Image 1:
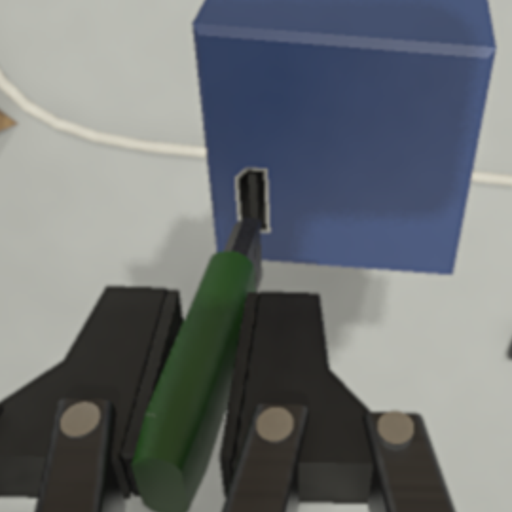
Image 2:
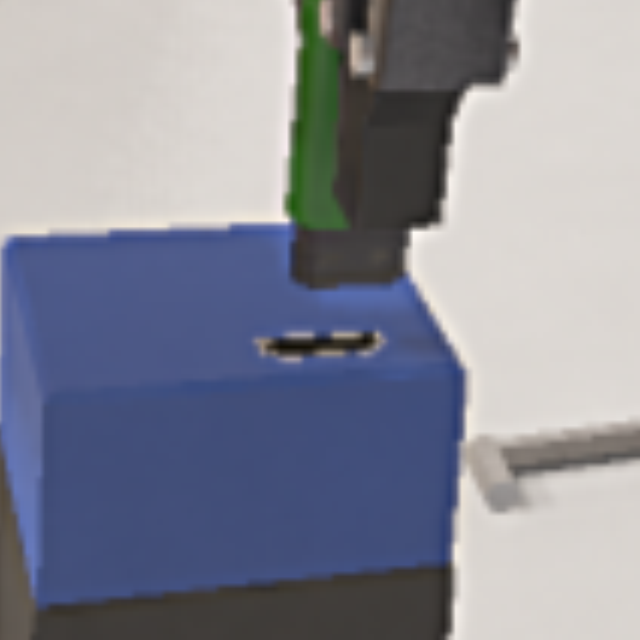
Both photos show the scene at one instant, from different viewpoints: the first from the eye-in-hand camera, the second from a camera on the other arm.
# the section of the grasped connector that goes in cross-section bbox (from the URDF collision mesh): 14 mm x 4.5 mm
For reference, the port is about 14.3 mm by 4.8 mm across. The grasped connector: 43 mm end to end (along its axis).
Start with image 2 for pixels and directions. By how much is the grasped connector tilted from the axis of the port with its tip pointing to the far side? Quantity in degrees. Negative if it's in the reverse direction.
3.8
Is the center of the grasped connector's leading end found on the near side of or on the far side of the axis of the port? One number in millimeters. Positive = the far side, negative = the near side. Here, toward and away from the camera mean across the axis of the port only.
1.5
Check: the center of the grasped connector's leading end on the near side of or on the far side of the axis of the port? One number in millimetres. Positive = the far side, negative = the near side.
1.5
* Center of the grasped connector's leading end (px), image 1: (248, 246)
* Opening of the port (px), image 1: (252, 200)
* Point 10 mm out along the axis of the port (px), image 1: (241, 240)
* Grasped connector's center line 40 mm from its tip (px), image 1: (168, 469)
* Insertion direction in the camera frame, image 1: [0.04, -0.61, 0.79]
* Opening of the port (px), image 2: (322, 345)
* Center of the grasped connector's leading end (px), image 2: (348, 279)
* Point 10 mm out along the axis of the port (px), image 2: (327, 270)
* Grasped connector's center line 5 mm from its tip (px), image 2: (352, 243)
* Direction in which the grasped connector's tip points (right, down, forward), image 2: [-0.14, 0.93, 0.34]
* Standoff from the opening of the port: 8.3 mm
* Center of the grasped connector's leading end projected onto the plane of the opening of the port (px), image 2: (344, 341)
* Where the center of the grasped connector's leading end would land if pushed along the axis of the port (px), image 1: (257, 213)
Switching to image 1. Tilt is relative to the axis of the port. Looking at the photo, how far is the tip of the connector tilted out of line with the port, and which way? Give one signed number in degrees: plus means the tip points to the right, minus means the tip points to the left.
3.8°
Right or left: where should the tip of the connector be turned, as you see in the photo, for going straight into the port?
left
